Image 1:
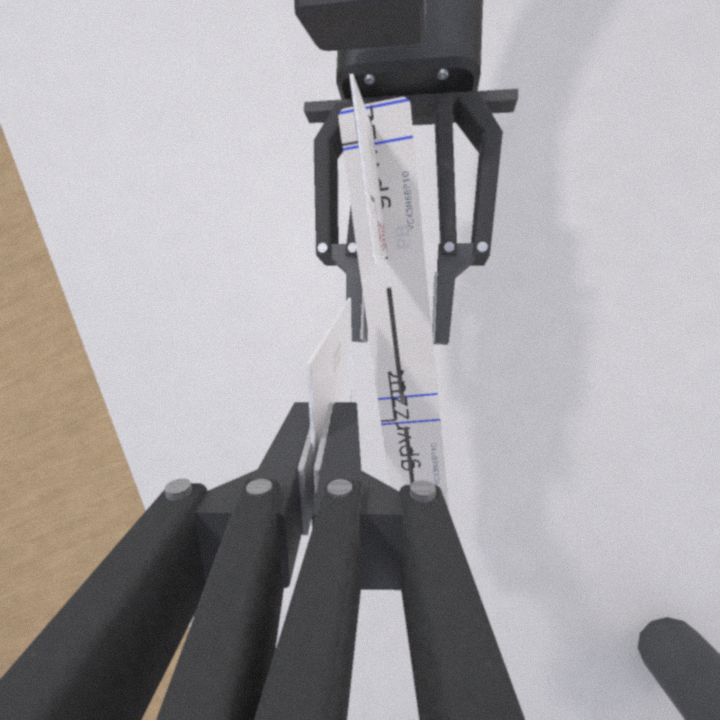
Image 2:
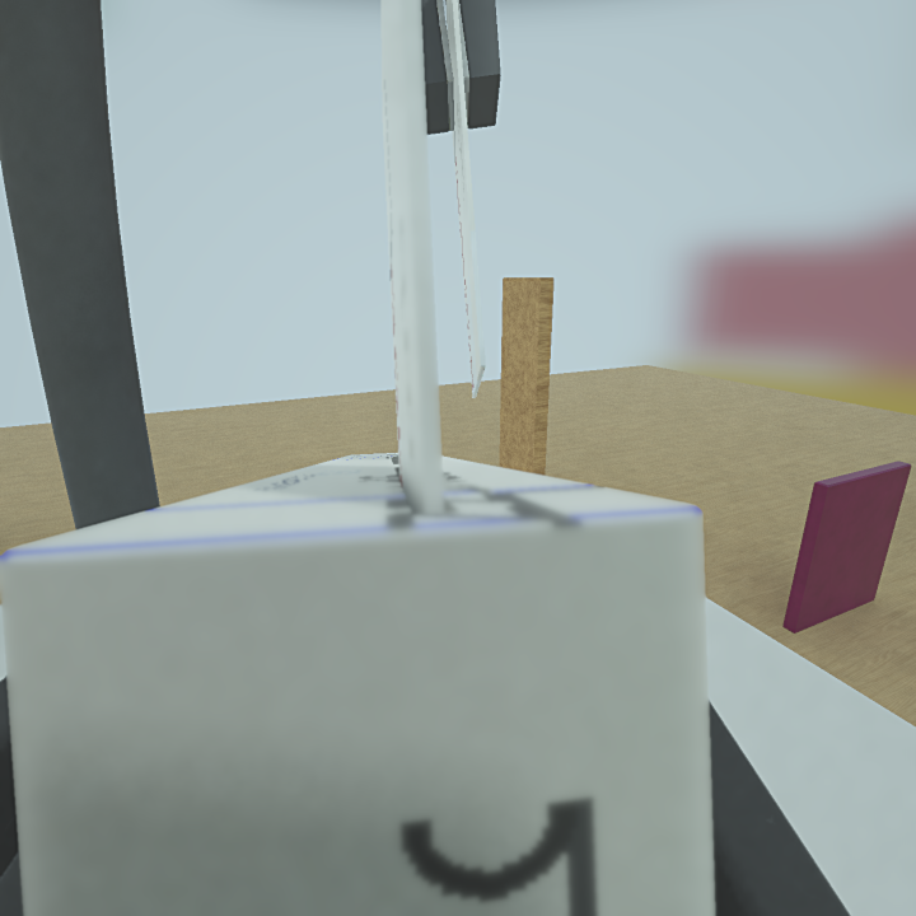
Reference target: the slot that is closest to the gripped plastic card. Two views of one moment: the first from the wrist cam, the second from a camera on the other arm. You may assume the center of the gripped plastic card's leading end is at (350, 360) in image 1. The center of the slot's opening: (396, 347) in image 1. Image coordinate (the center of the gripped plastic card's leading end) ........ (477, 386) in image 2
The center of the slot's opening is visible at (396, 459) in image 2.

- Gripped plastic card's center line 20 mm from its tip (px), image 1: (345, 375)
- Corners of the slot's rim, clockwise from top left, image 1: (386, 287), (391, 287), (405, 402), (400, 403)
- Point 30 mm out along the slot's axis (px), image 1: (393, 367)
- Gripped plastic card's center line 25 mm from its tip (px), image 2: (469, 275)
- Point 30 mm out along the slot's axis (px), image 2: (390, 325)
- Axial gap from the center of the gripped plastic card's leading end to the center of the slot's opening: 15.8 mm
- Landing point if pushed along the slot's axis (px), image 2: (480, 455)
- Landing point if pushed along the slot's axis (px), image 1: (355, 350)
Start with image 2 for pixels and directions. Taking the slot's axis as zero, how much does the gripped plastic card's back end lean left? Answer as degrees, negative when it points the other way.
+2
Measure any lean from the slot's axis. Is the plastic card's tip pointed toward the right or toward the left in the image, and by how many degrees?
Toward the right, 2°
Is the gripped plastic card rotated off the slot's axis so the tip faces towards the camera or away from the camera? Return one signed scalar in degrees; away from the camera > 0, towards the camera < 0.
-1
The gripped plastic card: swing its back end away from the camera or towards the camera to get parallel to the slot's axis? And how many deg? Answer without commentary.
1° towards
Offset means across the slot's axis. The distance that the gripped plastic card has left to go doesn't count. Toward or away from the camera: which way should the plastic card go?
Toward the camera
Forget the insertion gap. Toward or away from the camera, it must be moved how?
Toward the camera
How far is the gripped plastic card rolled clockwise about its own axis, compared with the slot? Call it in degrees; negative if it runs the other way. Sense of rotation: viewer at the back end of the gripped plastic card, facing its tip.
+8
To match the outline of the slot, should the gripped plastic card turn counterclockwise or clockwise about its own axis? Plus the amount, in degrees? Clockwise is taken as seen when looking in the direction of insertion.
8° counterclockwise
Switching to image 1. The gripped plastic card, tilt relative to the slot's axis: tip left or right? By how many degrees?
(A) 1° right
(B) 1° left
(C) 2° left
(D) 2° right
C
